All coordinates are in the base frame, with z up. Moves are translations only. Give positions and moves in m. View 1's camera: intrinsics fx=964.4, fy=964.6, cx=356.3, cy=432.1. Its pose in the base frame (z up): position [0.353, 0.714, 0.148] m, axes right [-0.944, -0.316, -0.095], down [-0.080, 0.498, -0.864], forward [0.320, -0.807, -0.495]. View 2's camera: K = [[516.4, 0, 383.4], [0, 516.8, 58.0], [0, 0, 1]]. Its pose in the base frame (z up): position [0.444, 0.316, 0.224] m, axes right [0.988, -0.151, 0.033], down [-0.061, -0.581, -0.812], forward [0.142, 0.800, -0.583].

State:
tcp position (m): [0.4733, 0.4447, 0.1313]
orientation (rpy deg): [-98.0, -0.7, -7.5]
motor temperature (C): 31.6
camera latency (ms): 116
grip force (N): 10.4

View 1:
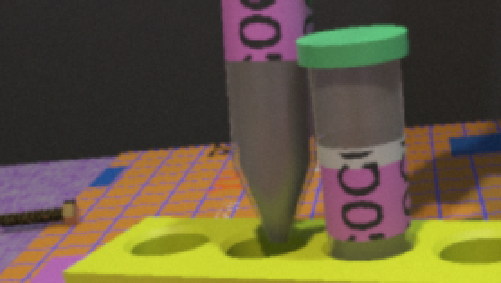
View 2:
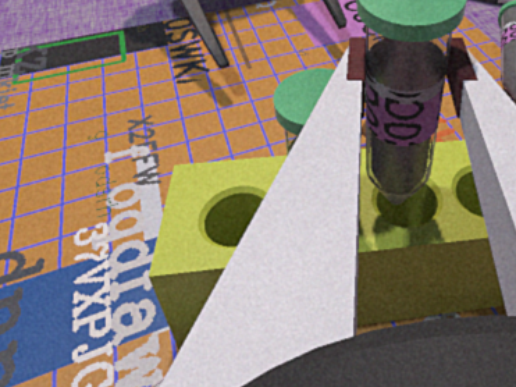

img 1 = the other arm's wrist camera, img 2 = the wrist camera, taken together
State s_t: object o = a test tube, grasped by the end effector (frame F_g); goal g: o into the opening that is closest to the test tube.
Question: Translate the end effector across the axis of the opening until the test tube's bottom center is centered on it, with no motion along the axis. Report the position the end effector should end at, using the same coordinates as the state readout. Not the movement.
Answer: [0.4780, 0.4444, 0.1313]
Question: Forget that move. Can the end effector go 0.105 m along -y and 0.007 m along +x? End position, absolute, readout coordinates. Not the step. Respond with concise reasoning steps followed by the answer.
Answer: Now at [0.4733, 0.4447, 0.1313]
Move by [0.0070, -0.1050, 0.0000]
x: 0.4733 + 0.0070 = 0.4803
y: 0.4447 - 0.1050 = 0.3397
z: 0.1313 + 0.0000 = 0.1313
=> [0.4803, 0.3397, 0.1313]
